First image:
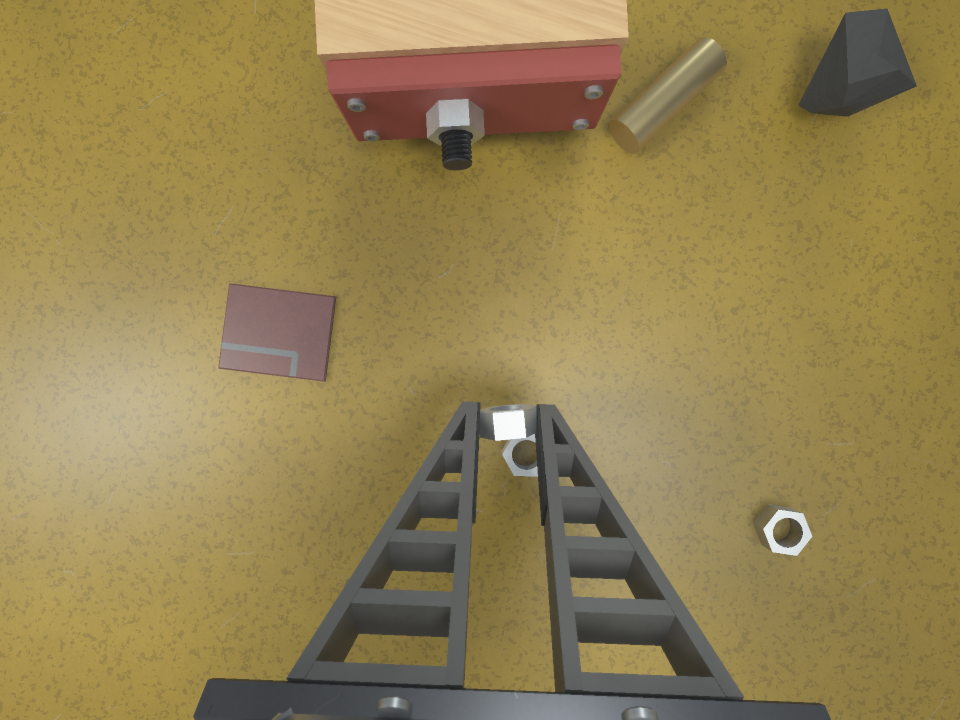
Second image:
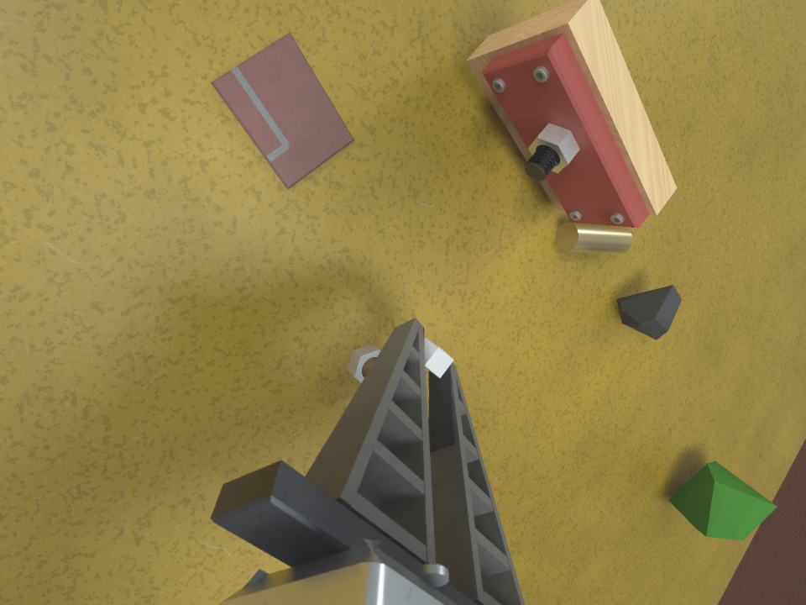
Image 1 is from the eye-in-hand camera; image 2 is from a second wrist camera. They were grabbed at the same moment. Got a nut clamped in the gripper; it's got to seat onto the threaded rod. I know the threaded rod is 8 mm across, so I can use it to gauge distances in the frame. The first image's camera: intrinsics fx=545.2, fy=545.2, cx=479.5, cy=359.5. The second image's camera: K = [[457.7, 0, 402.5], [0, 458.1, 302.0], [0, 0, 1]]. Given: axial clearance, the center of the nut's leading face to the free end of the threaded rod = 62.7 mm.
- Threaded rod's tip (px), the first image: (457, 165)
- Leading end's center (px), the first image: (506, 407)
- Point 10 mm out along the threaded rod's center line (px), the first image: (459, 204)
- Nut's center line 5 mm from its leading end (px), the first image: (508, 427)
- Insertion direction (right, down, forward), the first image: [-0.05, -1.00, 0.01]
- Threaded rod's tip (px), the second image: (534, 172)
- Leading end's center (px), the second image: (435, 345)
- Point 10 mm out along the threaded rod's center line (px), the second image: (515, 195)
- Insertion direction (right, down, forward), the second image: [0.63, -0.76, 0.16]
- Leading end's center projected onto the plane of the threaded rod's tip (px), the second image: (555, 194)
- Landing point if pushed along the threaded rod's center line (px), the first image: (494, 158)
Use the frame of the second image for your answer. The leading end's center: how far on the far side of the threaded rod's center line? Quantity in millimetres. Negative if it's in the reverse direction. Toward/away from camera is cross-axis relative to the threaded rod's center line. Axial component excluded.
+2.9
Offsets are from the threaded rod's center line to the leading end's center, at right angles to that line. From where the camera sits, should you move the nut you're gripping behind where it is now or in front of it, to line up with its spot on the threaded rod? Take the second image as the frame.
In front
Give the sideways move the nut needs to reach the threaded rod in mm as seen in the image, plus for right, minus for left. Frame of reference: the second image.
-9.5 mm
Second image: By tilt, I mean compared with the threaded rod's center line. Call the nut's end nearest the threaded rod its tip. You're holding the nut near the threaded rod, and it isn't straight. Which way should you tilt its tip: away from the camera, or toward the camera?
away
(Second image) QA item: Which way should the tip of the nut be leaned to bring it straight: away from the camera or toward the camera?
The tip should be leaned 3° away from the camera.
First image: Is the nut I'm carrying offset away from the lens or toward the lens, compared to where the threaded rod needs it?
It's offset toward the lens.
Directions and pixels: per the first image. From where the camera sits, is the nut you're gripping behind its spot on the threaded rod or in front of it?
In front
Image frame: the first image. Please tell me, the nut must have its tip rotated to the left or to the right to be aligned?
To the right.
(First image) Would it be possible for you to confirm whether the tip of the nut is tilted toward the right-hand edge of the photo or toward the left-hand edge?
It is tilted toward the left-hand edge.
